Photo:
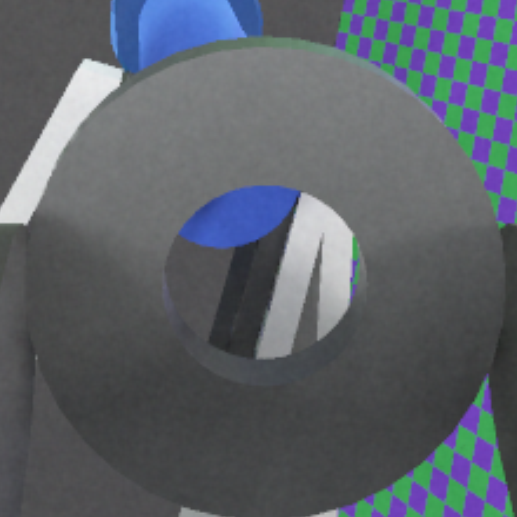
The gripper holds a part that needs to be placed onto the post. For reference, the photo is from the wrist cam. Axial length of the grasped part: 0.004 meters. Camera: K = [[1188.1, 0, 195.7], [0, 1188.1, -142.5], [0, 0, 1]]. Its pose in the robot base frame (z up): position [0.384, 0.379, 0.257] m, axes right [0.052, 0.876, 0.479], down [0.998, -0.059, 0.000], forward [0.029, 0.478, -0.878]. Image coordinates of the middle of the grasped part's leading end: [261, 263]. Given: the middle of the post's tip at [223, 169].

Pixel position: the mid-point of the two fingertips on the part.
[261, 276]
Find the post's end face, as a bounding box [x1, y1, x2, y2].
[144, 90, 302, 247]
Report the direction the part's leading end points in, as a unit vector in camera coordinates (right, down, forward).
[0.00, -0.05, 1.00]
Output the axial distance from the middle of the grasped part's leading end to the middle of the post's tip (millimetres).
1.5 mm
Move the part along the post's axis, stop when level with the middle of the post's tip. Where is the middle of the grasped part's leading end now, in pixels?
[259, 256]
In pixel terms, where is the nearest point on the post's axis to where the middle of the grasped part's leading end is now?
[225, 174]
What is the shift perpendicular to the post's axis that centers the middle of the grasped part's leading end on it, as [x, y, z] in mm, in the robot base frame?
[-7.3, -2.3, -1.0]
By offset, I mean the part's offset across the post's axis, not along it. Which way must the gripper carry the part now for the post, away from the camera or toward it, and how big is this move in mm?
Toward the camera, 7.6 mm.
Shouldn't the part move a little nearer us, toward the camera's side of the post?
Yes
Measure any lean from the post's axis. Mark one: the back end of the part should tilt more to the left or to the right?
right
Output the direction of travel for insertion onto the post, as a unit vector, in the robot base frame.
[-0.02, 0.43, -0.90]
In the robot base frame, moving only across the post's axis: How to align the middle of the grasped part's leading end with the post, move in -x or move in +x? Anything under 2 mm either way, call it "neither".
-x
